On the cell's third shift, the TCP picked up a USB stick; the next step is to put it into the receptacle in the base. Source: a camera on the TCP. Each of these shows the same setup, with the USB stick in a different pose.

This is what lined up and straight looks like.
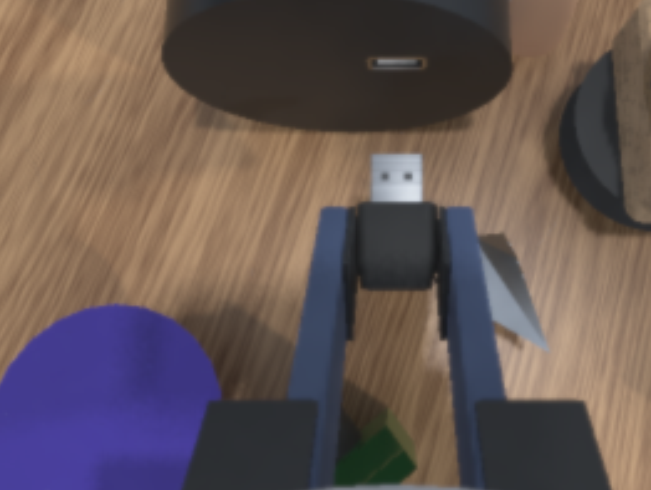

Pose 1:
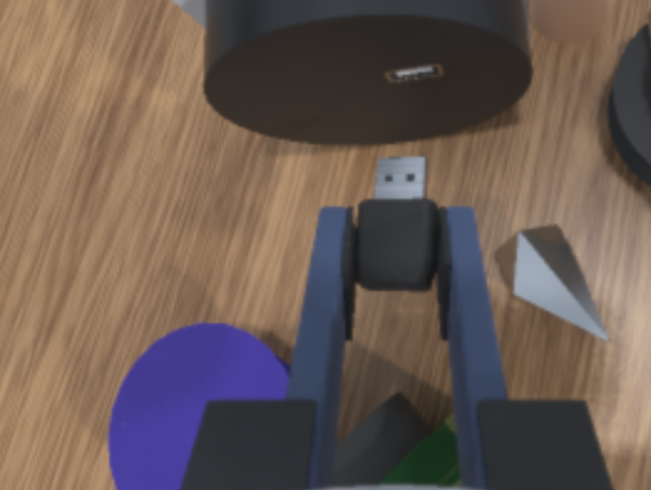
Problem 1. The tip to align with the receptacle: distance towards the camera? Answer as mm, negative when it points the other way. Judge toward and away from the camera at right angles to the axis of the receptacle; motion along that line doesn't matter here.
-3
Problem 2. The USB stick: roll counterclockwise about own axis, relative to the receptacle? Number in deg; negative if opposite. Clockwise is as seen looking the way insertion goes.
1
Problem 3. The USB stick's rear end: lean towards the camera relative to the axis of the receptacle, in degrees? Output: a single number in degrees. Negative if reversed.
9
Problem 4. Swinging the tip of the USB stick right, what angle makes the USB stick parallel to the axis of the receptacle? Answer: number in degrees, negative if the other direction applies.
-7
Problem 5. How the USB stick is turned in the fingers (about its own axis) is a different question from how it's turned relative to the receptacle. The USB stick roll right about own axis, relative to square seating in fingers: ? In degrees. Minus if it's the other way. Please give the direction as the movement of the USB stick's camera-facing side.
-14
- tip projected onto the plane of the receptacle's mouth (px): (397, 69)
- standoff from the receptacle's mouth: 24 mm

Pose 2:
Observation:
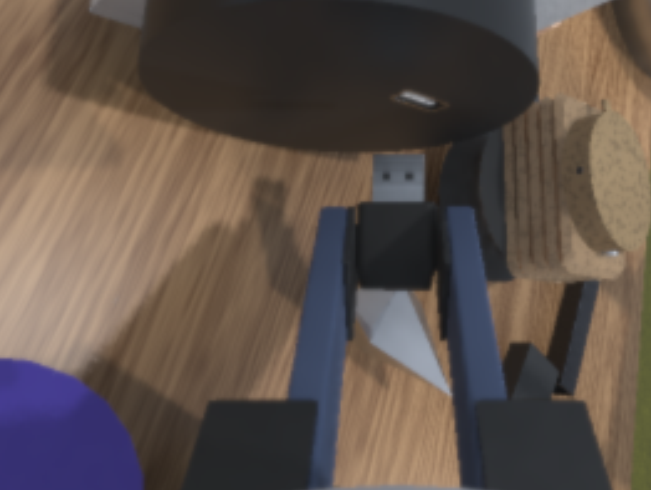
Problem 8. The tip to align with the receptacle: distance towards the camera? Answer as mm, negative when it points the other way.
5
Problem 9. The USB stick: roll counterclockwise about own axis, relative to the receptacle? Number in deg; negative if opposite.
43
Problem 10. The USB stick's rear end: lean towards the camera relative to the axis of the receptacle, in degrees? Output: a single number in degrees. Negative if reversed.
1
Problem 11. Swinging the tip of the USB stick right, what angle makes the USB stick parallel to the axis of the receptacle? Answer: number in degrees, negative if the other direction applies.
-1
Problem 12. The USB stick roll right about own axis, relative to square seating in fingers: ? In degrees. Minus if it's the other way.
-2
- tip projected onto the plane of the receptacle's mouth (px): (398, 108)
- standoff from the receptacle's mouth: 12 mm

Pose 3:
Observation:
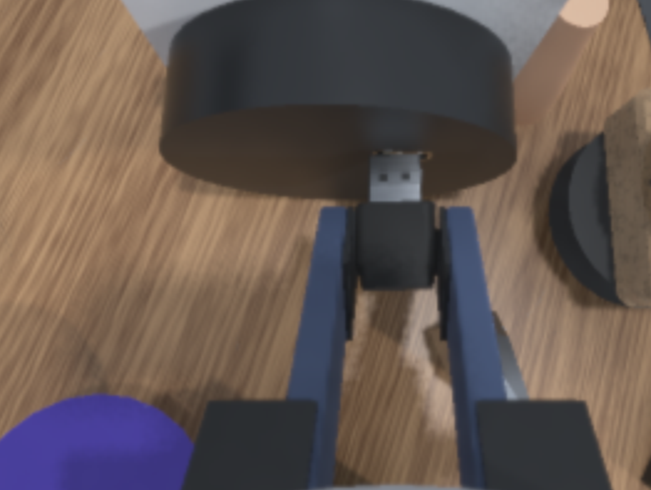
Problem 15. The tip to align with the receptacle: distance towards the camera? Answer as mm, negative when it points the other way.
-4
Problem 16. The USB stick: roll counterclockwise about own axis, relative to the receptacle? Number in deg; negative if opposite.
9
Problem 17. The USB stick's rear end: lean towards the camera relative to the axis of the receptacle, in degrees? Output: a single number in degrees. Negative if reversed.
1
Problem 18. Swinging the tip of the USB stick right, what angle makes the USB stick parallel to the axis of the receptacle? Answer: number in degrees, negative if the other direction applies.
1
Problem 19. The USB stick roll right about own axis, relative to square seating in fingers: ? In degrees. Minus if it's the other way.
-4
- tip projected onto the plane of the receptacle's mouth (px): (394, 150)
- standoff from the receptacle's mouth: 1 mm

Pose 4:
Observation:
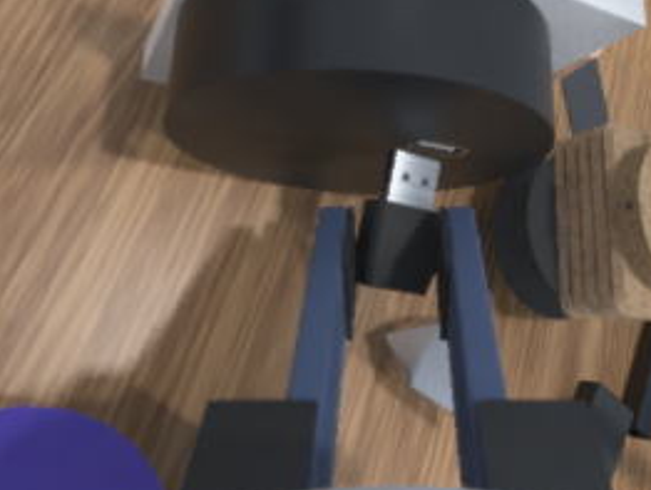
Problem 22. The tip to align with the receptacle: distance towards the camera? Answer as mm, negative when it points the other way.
0
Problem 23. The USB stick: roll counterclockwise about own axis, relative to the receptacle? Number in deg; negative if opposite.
0
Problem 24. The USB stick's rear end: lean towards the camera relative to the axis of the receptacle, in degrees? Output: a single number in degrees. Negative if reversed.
-7
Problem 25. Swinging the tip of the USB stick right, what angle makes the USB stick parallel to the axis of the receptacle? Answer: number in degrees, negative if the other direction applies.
-10
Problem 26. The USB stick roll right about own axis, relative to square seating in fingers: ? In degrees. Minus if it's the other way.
29
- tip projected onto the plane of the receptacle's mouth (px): (415, 148)
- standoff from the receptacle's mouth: 2 mm

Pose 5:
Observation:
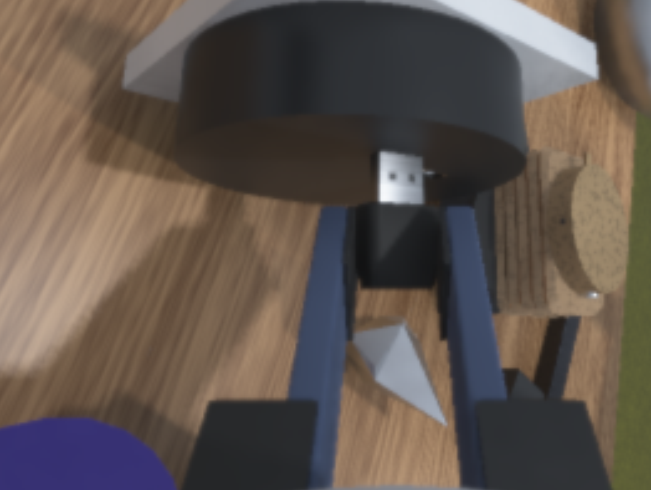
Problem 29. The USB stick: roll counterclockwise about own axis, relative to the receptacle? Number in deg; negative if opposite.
10
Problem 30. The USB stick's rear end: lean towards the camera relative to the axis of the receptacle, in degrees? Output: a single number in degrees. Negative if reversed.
-4
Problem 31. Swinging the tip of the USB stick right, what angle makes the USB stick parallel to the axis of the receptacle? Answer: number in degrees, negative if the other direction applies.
0
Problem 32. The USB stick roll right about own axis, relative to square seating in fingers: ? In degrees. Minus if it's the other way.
31
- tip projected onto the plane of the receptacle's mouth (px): (396, 153)
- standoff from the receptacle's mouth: 0 mm

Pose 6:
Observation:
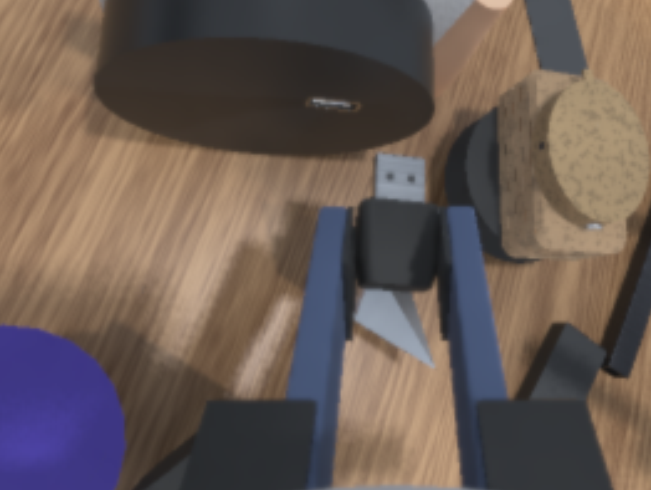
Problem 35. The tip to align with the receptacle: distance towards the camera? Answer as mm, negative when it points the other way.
-13
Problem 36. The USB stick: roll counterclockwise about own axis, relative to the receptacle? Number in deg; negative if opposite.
4
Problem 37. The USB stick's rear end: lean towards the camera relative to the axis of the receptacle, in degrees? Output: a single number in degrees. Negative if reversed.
6
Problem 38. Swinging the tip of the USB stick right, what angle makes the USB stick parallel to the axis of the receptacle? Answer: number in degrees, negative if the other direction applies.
-2
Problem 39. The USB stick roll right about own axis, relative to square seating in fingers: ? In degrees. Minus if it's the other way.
15
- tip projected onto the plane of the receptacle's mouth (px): (398, 87)
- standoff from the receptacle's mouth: 18 mm

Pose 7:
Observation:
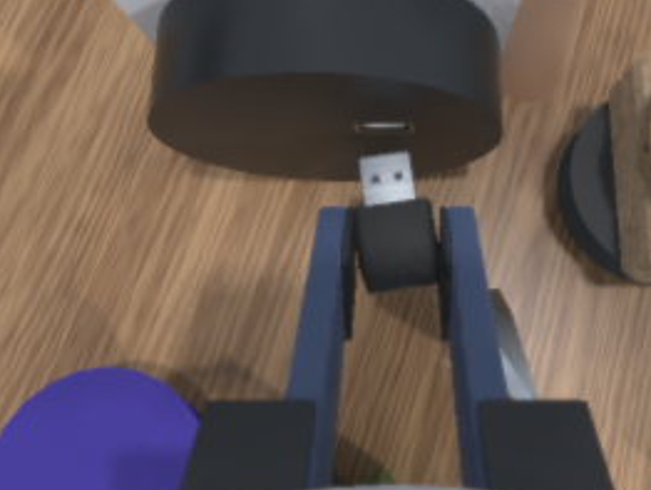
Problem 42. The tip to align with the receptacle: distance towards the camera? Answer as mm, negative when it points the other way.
-2
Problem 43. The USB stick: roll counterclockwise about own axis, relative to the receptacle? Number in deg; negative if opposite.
-2
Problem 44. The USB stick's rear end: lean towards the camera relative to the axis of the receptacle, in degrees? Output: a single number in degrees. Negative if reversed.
0
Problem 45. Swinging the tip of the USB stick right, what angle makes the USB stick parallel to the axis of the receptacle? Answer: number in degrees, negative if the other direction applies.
8
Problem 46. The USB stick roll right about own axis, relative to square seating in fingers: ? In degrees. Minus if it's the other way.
0
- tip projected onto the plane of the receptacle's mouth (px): (383, 125)
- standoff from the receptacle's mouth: 8 mm
